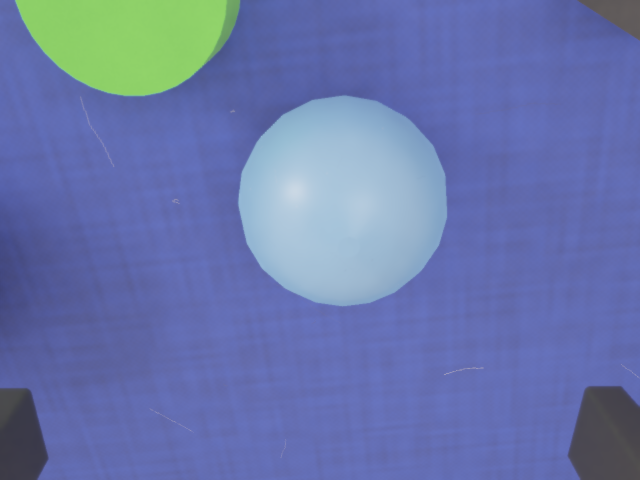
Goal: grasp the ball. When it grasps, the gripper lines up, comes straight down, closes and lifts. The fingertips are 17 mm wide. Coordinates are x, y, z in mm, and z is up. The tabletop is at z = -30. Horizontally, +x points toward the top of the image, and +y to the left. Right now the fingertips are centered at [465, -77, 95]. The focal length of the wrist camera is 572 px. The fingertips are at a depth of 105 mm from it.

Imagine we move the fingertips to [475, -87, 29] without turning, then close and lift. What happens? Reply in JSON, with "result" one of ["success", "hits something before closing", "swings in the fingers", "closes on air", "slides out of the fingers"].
{"result": "slides out of the fingers"}
